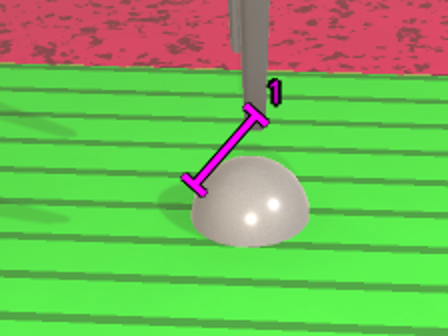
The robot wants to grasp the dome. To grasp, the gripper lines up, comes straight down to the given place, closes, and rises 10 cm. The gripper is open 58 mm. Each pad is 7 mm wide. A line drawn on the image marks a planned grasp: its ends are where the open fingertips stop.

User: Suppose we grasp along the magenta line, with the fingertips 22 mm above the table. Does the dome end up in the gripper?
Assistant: No
